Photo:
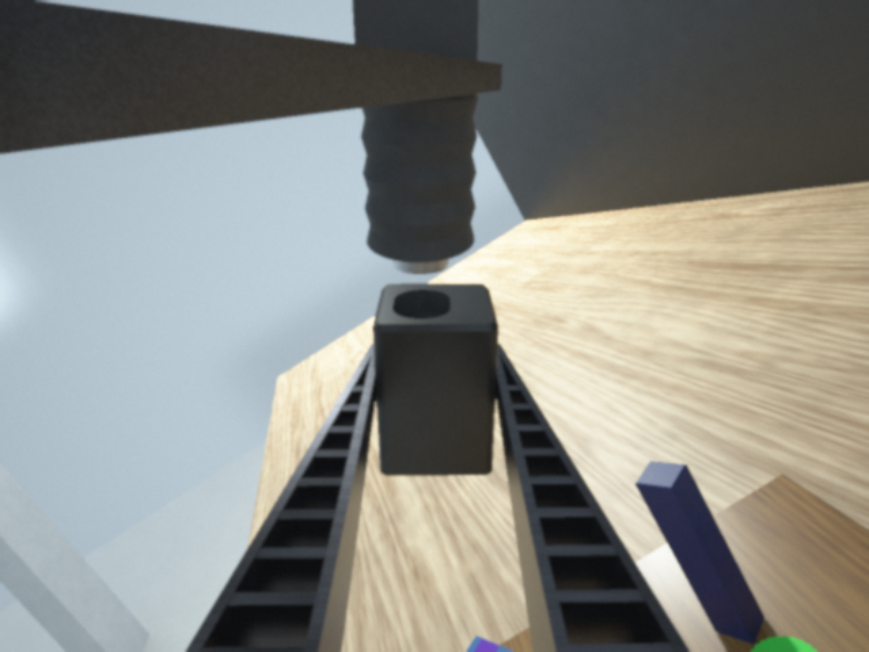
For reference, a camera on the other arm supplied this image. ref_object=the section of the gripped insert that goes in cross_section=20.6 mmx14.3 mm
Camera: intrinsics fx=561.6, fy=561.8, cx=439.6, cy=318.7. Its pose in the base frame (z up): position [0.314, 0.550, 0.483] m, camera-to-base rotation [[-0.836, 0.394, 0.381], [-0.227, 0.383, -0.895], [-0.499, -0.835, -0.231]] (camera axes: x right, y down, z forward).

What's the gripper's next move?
It's lined up and straight, so guide it straight in.
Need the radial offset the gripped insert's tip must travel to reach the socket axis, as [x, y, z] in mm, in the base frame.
[0.0, 0.0, 0.0]
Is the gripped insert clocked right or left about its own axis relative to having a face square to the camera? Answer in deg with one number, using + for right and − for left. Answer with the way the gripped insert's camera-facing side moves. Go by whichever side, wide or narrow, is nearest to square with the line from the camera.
-1.5
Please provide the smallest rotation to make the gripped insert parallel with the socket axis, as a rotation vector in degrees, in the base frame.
[0, 0, 0]
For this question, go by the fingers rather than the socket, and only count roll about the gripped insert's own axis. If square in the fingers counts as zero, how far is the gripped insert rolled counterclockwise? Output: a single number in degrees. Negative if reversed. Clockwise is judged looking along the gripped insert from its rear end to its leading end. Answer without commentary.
-30.7
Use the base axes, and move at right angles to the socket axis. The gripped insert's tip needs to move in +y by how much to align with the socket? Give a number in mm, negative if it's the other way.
0.0
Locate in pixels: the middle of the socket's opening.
(421, 303)
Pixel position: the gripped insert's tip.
(421, 262)
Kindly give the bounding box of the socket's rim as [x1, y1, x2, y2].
[392, 289, 450, 319]
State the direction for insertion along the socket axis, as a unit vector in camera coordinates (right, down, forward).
[0.00, 0.92, 0.39]
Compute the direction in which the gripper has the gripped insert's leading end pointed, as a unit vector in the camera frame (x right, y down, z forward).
[0.00, 0.92, 0.39]
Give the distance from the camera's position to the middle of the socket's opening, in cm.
15.3 cm
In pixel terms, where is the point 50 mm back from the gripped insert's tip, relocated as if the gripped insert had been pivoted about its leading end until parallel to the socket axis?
(418, 52)
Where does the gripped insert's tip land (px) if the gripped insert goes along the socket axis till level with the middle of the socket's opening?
(421, 303)
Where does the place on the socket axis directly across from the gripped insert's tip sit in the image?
(421, 262)
